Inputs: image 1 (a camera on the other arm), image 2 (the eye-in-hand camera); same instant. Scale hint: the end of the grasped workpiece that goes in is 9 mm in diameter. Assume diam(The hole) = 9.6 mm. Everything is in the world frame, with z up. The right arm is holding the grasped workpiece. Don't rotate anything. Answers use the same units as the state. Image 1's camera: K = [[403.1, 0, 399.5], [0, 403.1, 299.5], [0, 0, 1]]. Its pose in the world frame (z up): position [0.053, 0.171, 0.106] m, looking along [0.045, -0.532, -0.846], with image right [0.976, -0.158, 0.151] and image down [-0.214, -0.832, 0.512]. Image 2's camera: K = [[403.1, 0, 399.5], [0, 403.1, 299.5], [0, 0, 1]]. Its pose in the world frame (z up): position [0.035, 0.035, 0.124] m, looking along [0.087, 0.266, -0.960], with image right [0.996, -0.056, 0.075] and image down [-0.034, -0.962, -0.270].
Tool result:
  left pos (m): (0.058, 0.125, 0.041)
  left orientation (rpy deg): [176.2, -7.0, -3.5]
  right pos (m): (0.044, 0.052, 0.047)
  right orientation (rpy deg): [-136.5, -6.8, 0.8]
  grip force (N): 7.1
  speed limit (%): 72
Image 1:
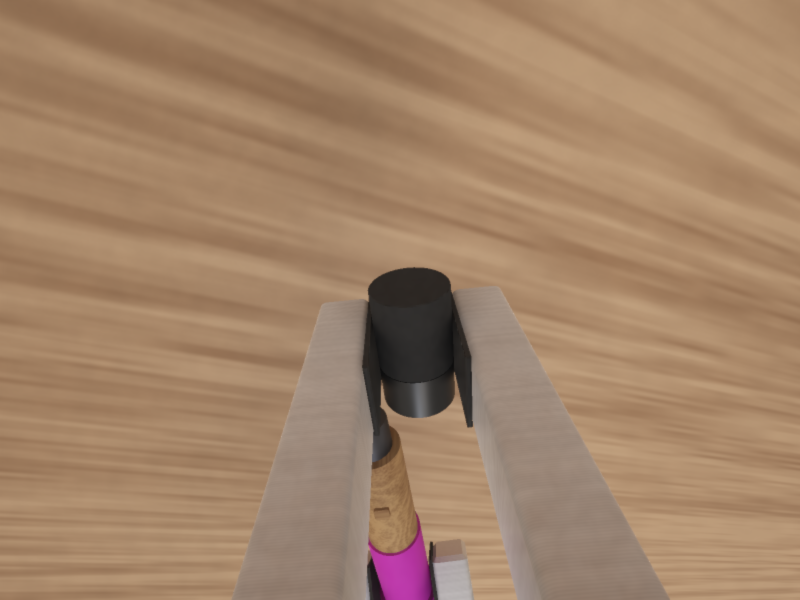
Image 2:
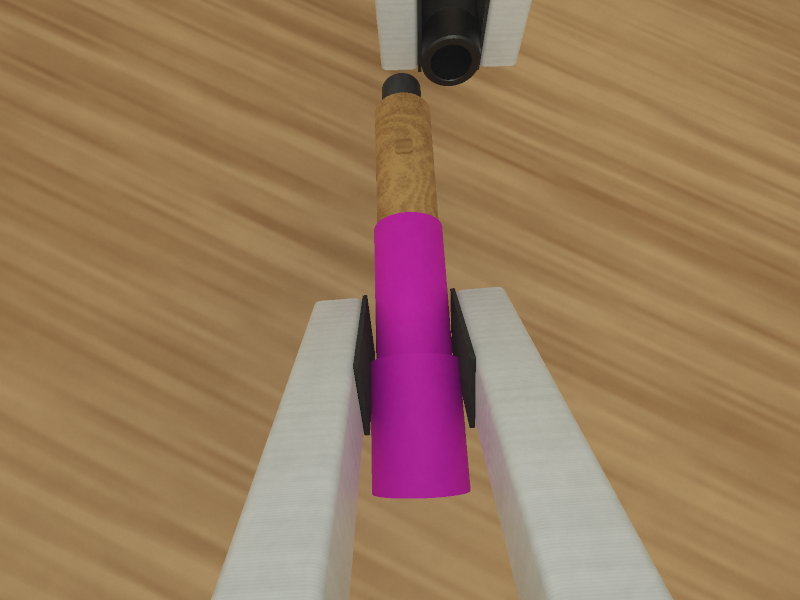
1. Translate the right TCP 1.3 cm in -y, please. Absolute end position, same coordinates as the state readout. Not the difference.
(0.044, 0.039, 0.047)
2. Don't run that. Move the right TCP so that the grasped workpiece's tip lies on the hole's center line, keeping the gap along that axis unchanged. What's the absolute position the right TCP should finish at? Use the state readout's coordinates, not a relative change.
(0.056, 0.051, 0.049)
